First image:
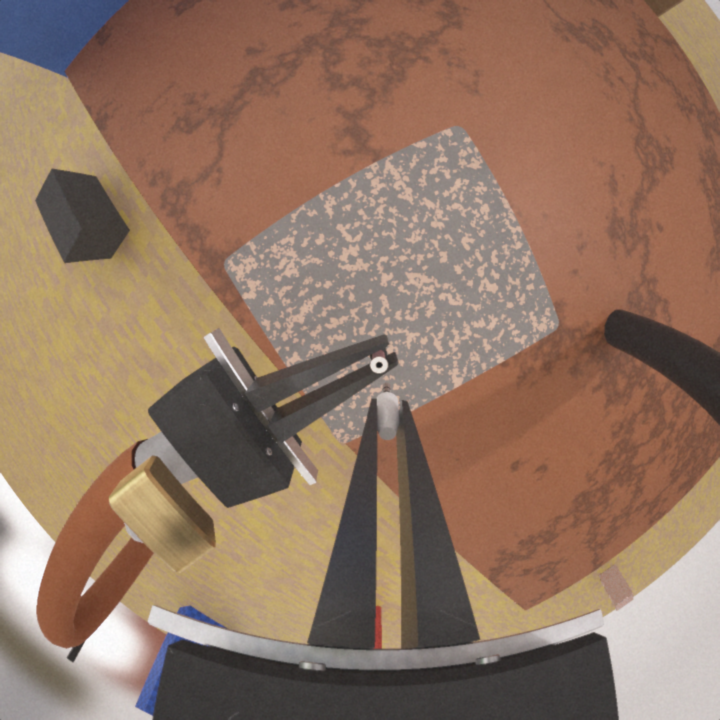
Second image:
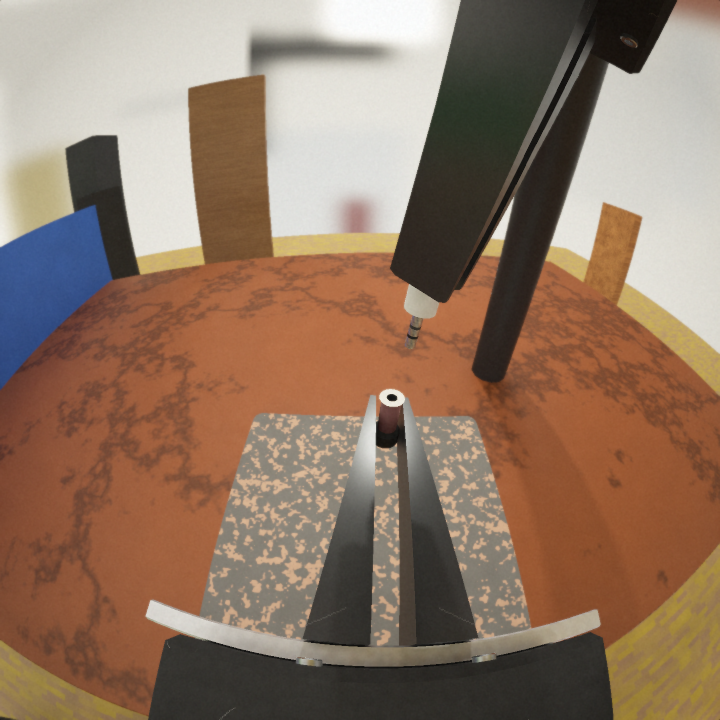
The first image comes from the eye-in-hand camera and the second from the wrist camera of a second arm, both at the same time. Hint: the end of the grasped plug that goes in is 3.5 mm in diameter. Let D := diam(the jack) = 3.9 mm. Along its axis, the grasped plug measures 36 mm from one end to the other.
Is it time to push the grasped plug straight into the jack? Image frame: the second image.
Not yet. Tilt the grasped plug's back end 5° to the left and 4° further from the camera, pivoting on its leading end. Move the grasped plug 3 mm to the left and 2 mm nearer to the camera. Then slide it straight in.
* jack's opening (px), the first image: (379, 365)
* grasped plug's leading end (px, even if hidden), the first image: (386, 385)
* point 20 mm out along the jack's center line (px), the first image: (380, 380)
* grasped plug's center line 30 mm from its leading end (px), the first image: (387, 424)
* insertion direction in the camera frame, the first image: [0.03, -0.35, 0.94]
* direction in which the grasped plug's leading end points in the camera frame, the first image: [0.06, -0.44, 0.90]
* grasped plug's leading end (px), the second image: (409, 346)
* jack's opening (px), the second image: (392, 397)
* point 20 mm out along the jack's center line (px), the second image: (400, 350)
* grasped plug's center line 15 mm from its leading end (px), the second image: (420, 306)
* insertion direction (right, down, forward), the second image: [-0.06, 0.80, 0.59]
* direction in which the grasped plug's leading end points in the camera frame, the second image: [-0.13, 0.75, 0.65]
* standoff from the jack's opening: 21 mm
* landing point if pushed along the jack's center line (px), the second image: (400, 395)
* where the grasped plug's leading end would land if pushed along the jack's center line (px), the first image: (384, 368)
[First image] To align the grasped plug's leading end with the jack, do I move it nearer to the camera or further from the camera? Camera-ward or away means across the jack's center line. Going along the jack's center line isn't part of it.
nearer
